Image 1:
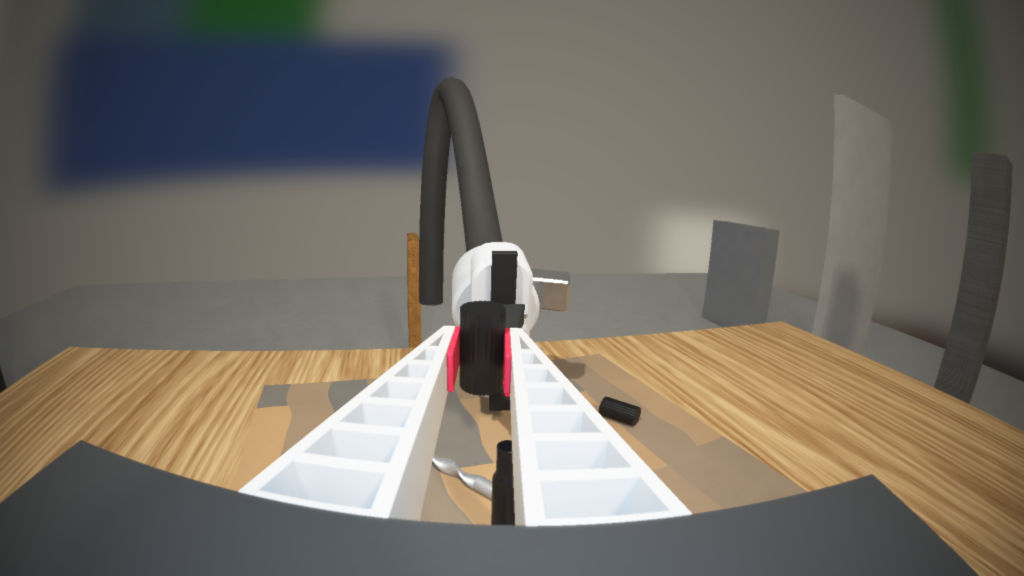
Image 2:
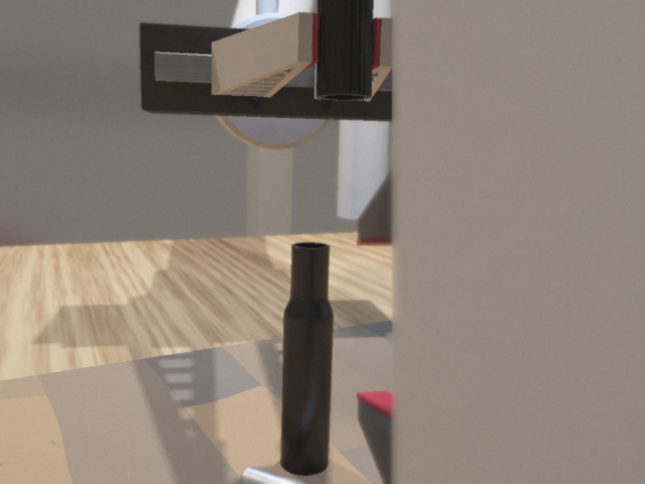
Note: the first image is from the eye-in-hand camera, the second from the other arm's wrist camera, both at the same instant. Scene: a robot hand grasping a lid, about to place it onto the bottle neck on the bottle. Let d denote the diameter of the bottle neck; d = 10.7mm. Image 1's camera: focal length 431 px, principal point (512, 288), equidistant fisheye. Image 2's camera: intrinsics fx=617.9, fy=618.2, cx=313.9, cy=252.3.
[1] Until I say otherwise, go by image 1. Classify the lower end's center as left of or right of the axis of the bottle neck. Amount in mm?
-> Left, 12.2 mm

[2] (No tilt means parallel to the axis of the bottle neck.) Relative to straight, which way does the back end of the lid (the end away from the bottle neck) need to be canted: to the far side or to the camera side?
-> Far side

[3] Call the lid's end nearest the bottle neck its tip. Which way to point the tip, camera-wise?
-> Toward the camera.

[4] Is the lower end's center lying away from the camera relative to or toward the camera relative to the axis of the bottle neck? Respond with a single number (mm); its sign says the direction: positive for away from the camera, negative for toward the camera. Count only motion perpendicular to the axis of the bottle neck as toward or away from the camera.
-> -19.4

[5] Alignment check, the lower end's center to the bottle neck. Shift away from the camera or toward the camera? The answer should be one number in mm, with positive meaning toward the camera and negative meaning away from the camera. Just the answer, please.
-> -19.4

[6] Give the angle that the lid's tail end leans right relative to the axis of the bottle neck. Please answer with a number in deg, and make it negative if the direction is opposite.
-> +1

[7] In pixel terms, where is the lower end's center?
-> (481, 384)

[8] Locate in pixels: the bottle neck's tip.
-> (508, 445)

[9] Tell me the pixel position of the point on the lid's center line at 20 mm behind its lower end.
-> (482, 337)

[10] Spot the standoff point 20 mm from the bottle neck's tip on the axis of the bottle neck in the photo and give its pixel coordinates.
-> (509, 409)

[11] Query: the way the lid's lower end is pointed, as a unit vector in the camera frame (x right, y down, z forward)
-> [-0.05, 0.96, 0.28]

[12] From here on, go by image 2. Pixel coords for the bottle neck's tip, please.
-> (310, 245)

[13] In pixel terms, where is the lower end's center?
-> (343, 97)

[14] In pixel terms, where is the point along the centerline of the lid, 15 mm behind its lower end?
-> (344, 45)

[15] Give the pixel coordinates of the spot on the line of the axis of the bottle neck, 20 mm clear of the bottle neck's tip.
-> (312, 172)

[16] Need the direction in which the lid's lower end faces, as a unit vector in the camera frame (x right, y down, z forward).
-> [-0.01, 0.99, 0.13]

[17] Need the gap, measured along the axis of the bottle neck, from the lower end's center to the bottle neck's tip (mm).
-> 41.5 mm

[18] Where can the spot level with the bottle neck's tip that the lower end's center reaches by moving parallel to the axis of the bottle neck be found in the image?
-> (338, 234)

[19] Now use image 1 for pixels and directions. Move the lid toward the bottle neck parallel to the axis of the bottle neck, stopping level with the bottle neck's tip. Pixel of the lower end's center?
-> (480, 469)

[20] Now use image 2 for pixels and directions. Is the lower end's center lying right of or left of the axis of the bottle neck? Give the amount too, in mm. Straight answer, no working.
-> Right, 8.1 mm

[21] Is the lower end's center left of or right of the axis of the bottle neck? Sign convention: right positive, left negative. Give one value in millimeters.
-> +8.1
